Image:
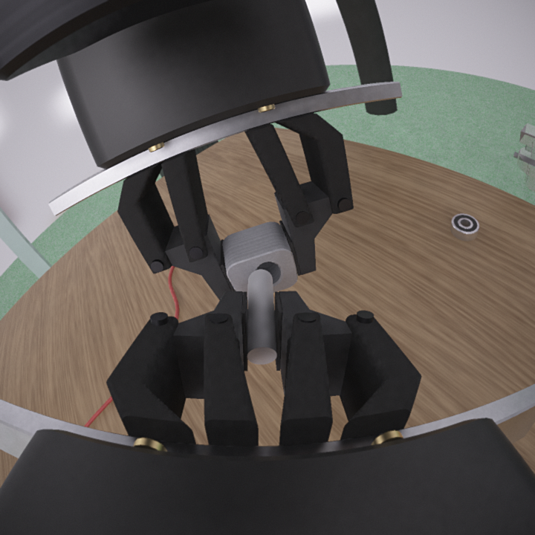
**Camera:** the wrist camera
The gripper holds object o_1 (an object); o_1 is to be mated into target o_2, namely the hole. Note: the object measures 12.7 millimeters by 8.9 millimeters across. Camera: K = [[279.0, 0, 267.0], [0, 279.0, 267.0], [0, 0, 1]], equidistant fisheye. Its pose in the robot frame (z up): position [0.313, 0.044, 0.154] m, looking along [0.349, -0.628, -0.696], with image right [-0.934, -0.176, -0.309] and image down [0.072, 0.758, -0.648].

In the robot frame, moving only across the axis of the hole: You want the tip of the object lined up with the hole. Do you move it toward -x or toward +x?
-x
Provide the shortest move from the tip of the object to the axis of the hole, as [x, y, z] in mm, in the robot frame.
[-3.4, -1.4, -0.1]
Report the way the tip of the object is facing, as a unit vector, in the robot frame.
[0.22, -0.98, 0.01]
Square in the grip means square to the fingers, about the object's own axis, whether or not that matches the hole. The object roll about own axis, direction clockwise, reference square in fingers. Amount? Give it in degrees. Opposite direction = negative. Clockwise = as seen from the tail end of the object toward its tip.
3.0
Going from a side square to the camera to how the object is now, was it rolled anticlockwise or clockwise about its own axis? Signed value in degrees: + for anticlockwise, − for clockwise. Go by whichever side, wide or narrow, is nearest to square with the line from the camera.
-4.3
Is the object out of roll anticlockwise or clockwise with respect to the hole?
clockwise
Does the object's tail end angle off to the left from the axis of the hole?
yes
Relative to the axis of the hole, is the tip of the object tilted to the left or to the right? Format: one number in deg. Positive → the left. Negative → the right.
-9.8
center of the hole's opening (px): (269, 275)
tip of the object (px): (260, 281)
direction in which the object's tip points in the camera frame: [-0.03, -0.73, 0.68]
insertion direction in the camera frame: [-0.20, -0.71, 0.68]
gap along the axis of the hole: 1.3 mm
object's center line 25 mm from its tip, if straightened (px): (275, 340)
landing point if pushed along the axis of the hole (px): (259, 278)
